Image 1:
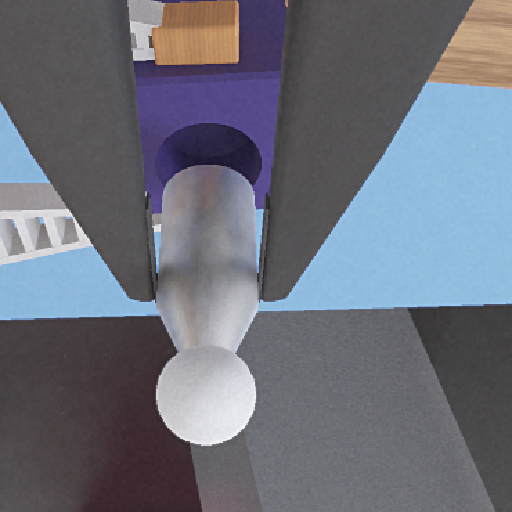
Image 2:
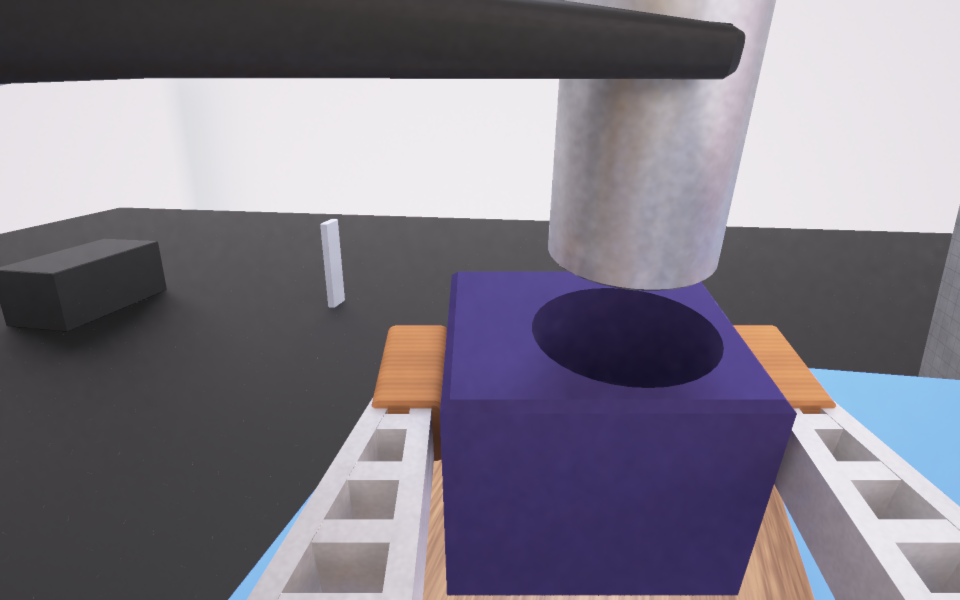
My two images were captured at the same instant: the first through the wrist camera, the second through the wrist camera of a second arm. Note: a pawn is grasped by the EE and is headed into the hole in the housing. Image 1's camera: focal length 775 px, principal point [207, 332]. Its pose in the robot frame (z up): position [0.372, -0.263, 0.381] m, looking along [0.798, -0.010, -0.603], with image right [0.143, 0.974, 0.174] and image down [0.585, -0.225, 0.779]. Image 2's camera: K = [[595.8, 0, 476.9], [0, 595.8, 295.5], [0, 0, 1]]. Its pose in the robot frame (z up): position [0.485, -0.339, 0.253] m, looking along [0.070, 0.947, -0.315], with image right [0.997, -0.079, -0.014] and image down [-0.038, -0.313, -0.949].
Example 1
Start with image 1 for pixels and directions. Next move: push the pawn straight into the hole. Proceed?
Yes. It's lined up and straight, so push it straight in.
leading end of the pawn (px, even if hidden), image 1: [208, 198]
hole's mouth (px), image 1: [208, 165]
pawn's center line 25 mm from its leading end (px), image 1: [207, 270]
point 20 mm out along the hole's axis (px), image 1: [208, 218]
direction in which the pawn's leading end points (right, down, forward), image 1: [0.01, -0.81, 0.59]
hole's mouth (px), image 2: [625, 331]
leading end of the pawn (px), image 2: [630, 253]
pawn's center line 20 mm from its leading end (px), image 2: [650, 113]
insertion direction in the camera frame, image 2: [0.00, 0.88, 0.48]
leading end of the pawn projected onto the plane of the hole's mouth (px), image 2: [619, 330]
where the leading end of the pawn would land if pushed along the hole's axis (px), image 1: [208, 163]
